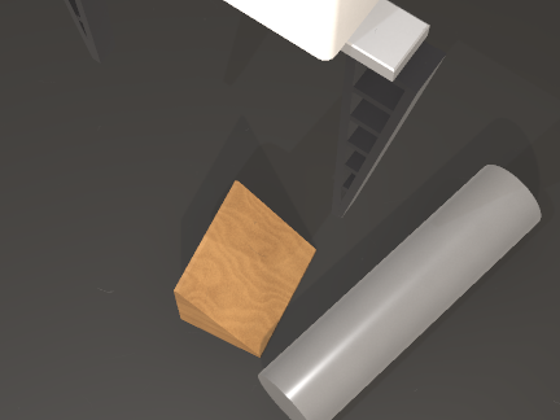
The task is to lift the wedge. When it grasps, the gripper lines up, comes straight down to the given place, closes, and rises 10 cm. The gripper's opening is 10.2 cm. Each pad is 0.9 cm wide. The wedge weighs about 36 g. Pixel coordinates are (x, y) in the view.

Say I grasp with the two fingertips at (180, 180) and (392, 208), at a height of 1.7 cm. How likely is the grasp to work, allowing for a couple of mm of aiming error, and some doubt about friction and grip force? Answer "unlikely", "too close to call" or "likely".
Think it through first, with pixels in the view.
Way in: clear.
Between the pads: nothing. They close 0.3 cm to the side of it.
Answer: unlikely
